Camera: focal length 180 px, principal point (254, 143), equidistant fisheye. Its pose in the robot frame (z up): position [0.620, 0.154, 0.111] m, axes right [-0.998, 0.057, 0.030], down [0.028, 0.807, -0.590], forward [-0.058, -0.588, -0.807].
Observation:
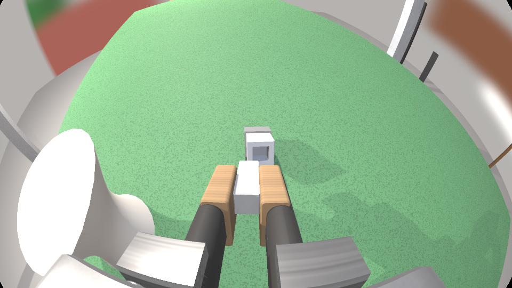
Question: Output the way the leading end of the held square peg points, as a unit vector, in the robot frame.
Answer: [-0.06, -0.80, -0.60]

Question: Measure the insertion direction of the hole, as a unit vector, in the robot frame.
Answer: [0.00, -0.80, -0.60]

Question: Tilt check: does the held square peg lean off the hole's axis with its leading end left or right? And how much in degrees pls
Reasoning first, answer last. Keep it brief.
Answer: Leading end at (249, 168)
30 mm back along its center line: (247, 196)
If it were straight, that would be at (251, 196)
The difference has a component of 4.1 px left
At about 2.18 px/mm, that's 4.1 / 2.18 = 1.9 mm
Its rear end leans asin(1.9 / 30) = 4° that way, so its leading end points right
Answer: Right, 4°

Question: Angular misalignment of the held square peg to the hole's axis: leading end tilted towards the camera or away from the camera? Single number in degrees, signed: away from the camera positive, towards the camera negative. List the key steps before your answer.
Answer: Leading end at (249, 168)
30 mm back along its center line: (247, 196)
If it were straight, that would be at (251, 196)
The difference has a component of 0.6 px towards the camera
At about 1.79 px/mm, that's 0.6 / 1.79 = 0.3 mm
Its rear end leans asin(0.3 / 30) = 1° that way, so its leading end points away from the camera
Answer: 1

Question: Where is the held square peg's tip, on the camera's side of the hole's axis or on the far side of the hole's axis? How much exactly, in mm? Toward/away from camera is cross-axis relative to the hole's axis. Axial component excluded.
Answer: Far side, 1.8 mm

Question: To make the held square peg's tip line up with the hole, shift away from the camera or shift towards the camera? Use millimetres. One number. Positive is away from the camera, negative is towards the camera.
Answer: -1.8

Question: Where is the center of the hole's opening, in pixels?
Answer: (260, 154)

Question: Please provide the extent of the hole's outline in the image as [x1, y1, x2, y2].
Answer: [252, 146, 269, 162]

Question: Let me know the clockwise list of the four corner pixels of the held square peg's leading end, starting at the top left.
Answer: (240, 161), (257, 161), (257, 176), (240, 176)

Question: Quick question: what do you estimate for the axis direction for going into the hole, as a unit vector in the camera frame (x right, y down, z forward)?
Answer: [-0.06, -0.29, 0.95]

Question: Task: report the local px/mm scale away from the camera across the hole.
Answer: 1.4

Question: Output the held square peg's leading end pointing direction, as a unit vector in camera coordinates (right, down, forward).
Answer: [0.00, -0.29, 0.96]

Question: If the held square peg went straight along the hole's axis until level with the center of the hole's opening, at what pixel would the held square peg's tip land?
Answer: (248, 159)

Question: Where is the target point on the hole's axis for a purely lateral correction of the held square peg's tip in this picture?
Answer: (263, 163)
